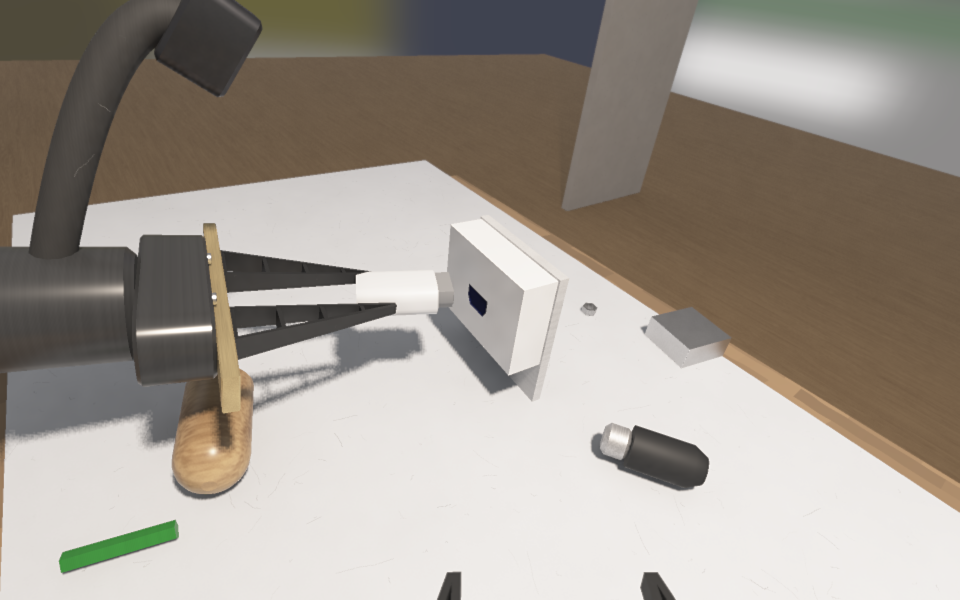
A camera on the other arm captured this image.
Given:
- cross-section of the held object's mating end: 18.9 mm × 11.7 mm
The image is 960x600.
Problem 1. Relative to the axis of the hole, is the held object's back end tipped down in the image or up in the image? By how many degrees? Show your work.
Tip at [451, 290]
30 mm back along its center line: [393, 293]
If it were straight, that would be at [398, 303]
The difference has a component of 12.1 px up in the image
At about 1.97 px/mm, that's 12.1 / 1.97 = 6.1 mm
Its back end leans asin(6.1 / 30) = 12° that way, so its tip points down in the image
=> up, 12°

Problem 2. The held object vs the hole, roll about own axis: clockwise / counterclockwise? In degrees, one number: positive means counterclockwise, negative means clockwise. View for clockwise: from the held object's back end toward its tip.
1

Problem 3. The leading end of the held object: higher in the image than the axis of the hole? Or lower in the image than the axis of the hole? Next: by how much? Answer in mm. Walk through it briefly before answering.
Tip at [451, 290], hole at [477, 301]
Gap along the axis ≈ 16.1 mm
Pushed straight in, it lands at [477, 284]
Its miss has a component of 16.6 px up in the image
Scale that way ≈ 1.83 px/mm
Offset = 16.6 / 1.83 = 9.1 mm
=> higher, 9.1 mm

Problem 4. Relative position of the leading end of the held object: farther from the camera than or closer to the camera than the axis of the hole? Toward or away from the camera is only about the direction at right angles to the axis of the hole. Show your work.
Tip at [451, 290], hole at [477, 301]
Gap along the axis ≈ 16.1 mm
Pushed straight in, it lands at [477, 284]
Its miss has a component of 4.3 px closer to the camera
Scale that way ≈ 0.87 px/mm
Offset = 4.3 / 0.87 = 4.9 mm
=> closer

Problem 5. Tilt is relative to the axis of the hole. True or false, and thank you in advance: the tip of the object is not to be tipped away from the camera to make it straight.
False

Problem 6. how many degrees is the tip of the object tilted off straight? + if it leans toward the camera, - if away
+16°

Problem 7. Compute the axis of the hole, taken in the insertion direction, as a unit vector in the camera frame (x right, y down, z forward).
[0.85, -0.23, 0.48]

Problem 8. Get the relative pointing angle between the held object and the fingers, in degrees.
18°

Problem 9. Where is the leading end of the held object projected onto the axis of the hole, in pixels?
[451, 308]
